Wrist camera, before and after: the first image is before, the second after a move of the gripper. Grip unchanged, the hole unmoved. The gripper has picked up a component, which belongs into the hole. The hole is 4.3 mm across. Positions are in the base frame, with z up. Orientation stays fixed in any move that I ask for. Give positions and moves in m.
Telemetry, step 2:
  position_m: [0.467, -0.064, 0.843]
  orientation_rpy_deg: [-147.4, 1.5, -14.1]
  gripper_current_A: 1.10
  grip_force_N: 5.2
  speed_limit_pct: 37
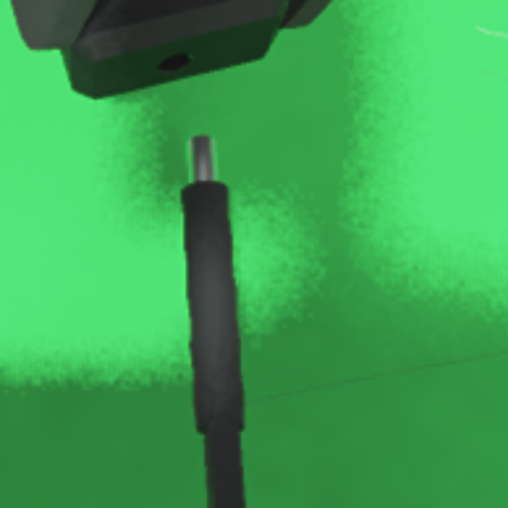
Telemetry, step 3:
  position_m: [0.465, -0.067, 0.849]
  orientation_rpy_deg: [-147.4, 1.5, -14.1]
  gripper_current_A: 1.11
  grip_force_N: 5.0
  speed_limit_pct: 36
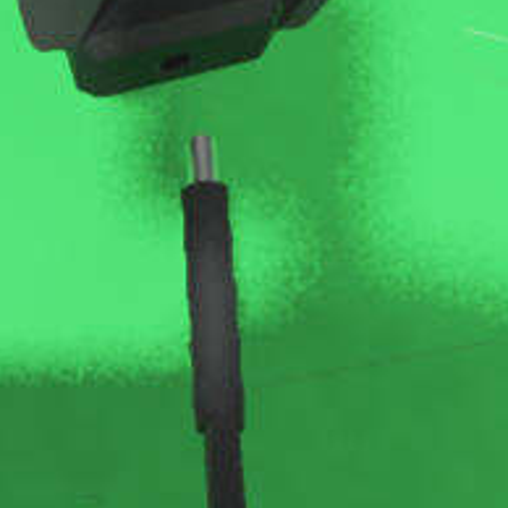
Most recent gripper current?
1.11 A
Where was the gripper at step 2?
[0.467, -0.064, 0.843]
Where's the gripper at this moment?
[0.465, -0.067, 0.849]
